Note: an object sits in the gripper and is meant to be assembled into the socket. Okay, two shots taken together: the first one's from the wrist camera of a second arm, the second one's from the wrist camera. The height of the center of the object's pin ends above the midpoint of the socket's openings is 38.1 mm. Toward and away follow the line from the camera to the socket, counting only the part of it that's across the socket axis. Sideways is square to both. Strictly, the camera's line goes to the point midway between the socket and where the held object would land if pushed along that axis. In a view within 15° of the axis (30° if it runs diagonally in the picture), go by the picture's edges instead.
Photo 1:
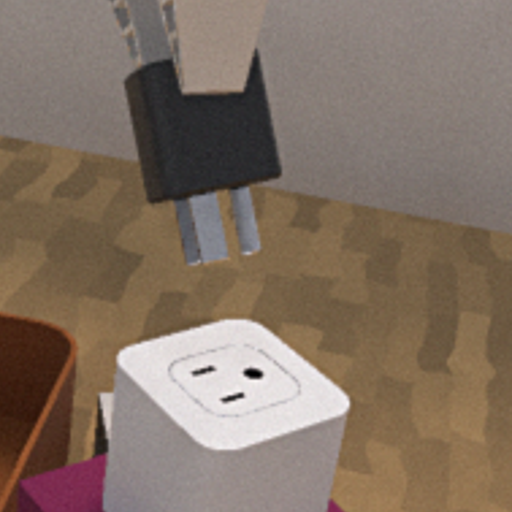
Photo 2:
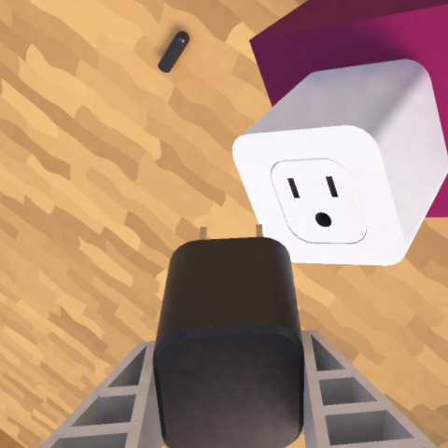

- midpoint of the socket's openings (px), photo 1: (234, 379)
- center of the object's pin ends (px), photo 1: (227, 258)
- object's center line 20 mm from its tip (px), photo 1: (211, 173)
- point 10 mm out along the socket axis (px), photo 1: (239, 345)
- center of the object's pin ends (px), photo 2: (233, 255)
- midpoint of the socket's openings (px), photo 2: (317, 202)
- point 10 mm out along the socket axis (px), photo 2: (302, 222)
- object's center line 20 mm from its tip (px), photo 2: (232, 305)
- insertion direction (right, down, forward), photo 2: [0.40, -0.51, 0.76]
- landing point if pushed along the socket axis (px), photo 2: (302, 174)
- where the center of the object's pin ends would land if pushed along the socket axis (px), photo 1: (208, 392)
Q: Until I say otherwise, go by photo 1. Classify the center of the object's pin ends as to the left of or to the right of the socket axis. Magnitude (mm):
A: 6.0 mm left
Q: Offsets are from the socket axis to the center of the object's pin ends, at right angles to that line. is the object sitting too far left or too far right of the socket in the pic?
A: too far left
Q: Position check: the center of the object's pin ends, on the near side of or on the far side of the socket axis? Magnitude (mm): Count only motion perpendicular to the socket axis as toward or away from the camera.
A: 7.5 mm to the near side
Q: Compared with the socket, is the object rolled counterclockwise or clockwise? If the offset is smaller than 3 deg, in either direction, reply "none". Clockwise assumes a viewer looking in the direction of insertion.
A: clockwise
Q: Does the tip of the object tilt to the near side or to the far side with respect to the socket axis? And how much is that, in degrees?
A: 26 deg to the near side
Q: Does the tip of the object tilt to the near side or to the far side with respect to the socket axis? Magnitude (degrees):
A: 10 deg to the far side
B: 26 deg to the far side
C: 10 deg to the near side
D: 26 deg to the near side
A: D
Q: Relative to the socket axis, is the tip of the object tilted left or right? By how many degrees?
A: 20 deg right
